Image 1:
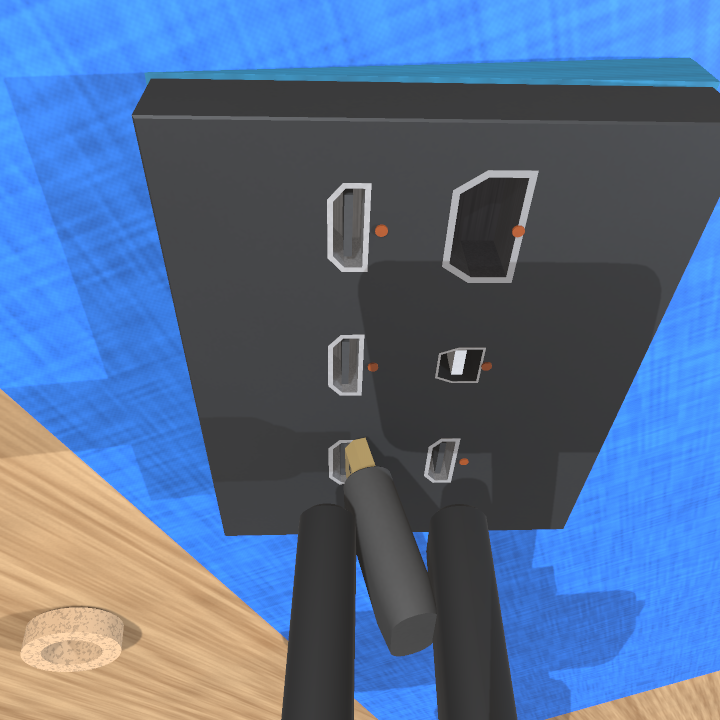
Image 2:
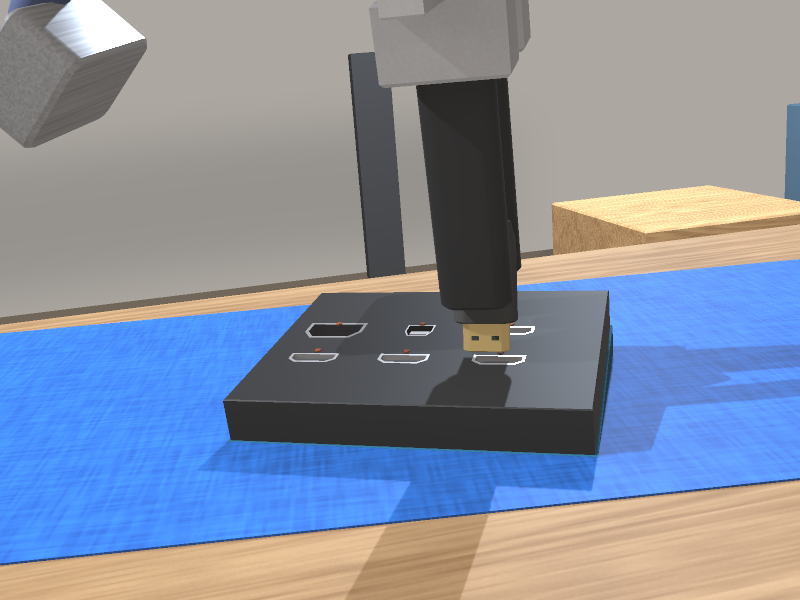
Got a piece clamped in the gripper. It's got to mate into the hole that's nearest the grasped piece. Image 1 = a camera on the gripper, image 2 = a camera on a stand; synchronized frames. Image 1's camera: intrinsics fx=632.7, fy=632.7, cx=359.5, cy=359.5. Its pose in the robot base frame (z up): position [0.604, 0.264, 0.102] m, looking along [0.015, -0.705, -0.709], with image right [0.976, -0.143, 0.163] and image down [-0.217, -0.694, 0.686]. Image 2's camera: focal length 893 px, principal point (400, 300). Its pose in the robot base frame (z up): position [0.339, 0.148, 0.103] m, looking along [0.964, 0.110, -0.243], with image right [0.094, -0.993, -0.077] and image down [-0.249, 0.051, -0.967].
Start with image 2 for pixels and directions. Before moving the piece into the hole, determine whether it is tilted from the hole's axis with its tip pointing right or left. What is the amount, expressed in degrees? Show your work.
Tip at (486, 350)
10 mm back along its center line: (485, 318)
If it were straight, that would be at (484, 320)
The difference has a component of 1.6 px right
At about 3.32 px/mm, that's 1.6 / 3.32 = 0.5 mm
Its back end leans asin(0.5 / 10) = 3° that way, so its tip points left
=> Left, 3 degrees

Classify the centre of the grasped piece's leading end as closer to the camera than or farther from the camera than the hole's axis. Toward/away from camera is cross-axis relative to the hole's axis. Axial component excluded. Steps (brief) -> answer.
Image 2: tip at (486, 350), hole at (498, 359)
Image 1: tip at (355, 459), hole at (343, 462)
Let g be the gap along the axis, d the offset away from image 2's camera, and s the offset to the right in image 2
s ≈ -3.3 mm
In image 2 it looks 3.1 mm out along the axis: 0.9 g + 0.43 d = 3.1
In image 1 it looks 2.5 mm across the axis (right is positive): 0.99 d + 0.17 s = 2.5
Solving: g = 2.0 mm, d = 3.1 mm
=> Farther

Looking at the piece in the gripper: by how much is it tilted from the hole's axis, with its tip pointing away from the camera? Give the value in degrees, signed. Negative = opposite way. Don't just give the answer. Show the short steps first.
If it were straight, the piece would be seen about 65° from end-on
It's seen about 78° from end-on
Its back end leans 78 - 65 = 13° farther from the camera, so its tip points closer to the camera
=> -13

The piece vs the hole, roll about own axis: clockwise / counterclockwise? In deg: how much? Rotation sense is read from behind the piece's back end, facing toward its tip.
Counterclockwise, 2 degrees
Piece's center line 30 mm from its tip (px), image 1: (397, 586)
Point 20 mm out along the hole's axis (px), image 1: (345, 543)
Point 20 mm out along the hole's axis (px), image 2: (493, 298)
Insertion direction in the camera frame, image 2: [0.11, 0.93, 0.35]
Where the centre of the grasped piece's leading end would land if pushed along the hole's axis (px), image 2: (487, 356)
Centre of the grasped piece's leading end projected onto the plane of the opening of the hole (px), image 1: (354, 452)

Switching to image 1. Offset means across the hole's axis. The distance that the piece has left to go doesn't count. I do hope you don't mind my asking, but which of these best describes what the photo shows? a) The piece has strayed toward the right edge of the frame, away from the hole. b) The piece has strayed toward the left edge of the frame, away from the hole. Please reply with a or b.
a

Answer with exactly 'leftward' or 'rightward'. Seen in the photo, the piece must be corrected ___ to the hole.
leftward
